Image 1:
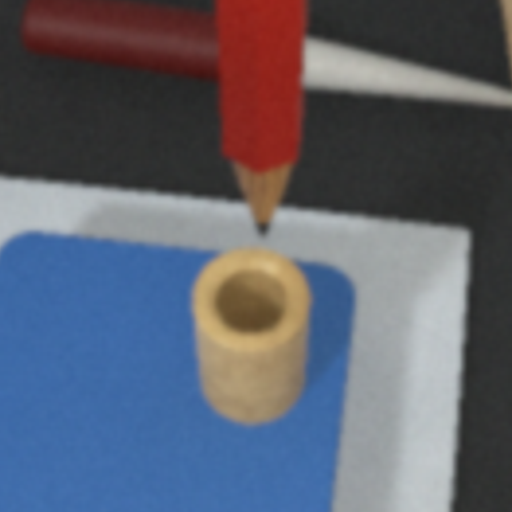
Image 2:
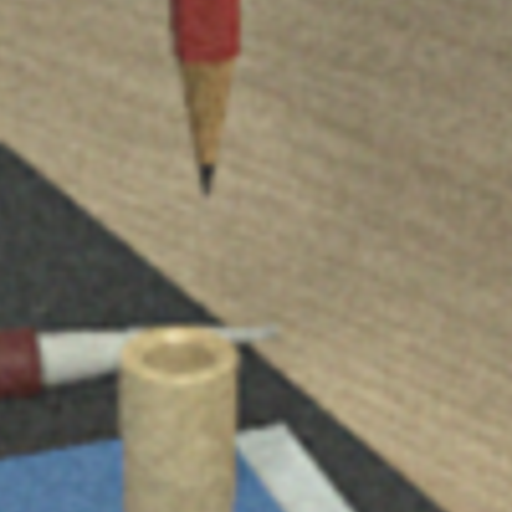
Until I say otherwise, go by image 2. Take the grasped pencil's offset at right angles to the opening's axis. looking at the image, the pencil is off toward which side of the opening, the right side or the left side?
the right side

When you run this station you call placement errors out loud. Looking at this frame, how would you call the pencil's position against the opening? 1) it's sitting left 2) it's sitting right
2

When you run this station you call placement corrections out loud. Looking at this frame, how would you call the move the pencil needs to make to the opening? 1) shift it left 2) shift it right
1

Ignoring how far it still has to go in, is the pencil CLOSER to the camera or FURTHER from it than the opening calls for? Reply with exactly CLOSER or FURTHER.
CLOSER

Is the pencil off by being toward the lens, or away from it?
Toward the lens, 4.5 mm.

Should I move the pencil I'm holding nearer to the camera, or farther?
I should move it farther.
